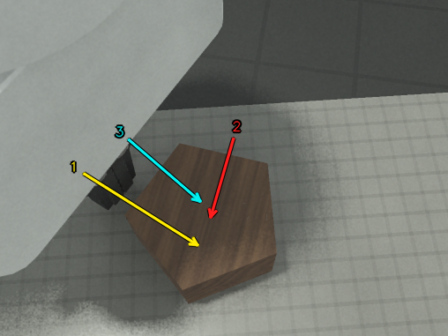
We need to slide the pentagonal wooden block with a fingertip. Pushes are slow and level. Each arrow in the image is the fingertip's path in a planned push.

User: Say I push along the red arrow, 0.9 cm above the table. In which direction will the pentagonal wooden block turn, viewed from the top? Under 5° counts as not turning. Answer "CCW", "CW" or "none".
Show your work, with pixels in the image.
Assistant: The push goes from [233, 138] to [210, 216].
In the image, it goes mostly down.
The center of mass is at [207, 222].
The push's line passes through the center of mass.
Pushing down, through the center of mass, slides it with almost no turn.
Answer: none
